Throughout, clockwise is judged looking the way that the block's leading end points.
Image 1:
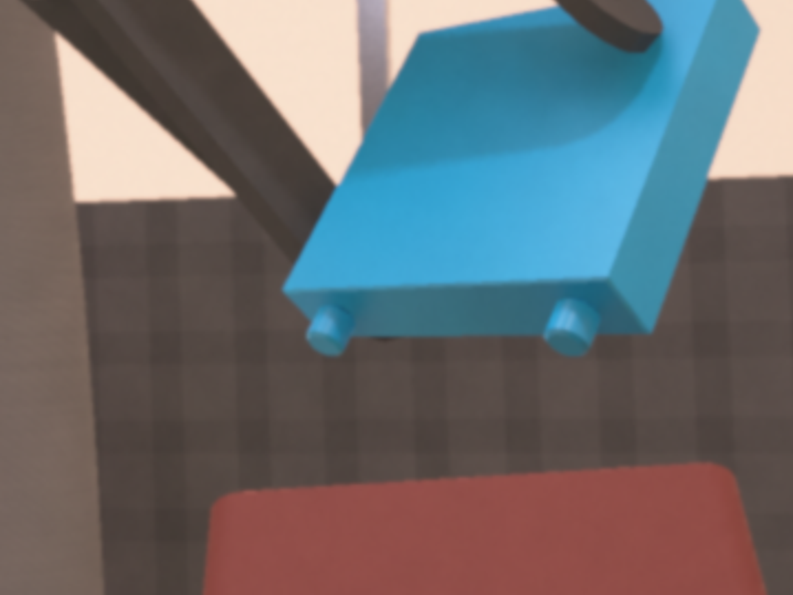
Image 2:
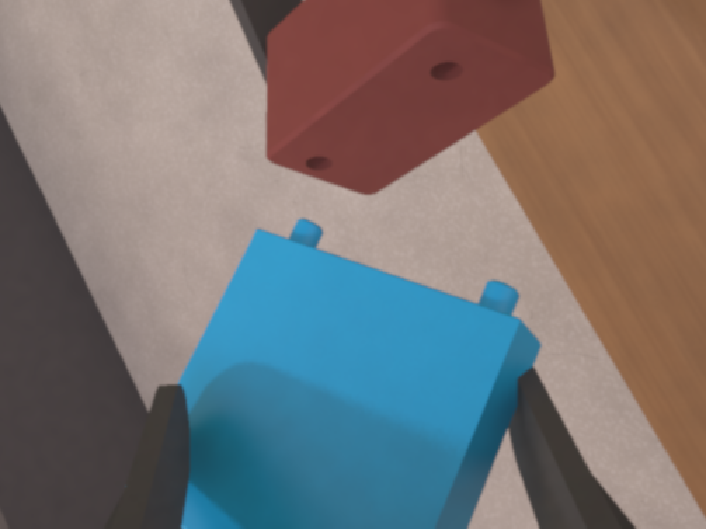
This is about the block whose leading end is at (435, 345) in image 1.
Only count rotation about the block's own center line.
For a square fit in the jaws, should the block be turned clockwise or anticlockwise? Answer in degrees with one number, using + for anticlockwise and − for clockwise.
-27.9
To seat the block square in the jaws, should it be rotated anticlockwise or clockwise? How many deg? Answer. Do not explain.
Clockwise, 27.9°
